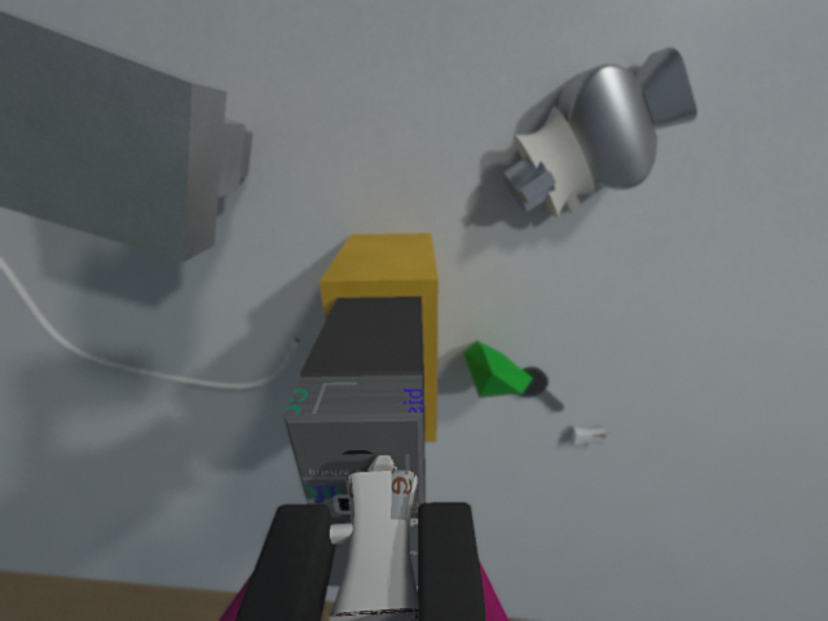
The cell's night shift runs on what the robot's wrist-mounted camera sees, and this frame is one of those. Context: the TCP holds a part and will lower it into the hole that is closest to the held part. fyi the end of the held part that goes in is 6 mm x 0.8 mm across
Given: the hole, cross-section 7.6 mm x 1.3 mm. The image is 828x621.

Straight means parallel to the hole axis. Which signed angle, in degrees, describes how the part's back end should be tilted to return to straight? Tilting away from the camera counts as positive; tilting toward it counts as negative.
-8°
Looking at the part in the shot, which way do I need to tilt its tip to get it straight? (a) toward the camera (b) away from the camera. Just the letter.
b
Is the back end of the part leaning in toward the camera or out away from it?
away
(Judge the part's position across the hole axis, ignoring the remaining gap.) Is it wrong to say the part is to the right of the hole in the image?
No
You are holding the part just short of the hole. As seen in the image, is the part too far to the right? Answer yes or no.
Yes
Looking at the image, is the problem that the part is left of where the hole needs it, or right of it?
It's right of it.
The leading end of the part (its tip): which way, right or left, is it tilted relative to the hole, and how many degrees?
Left, 4°
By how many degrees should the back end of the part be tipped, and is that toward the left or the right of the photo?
4°, toward the left.
